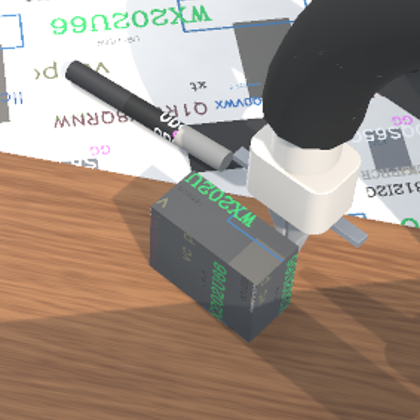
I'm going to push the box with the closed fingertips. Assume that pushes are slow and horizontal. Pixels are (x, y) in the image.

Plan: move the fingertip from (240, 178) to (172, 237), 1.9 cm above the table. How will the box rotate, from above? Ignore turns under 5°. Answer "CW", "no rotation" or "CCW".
CCW
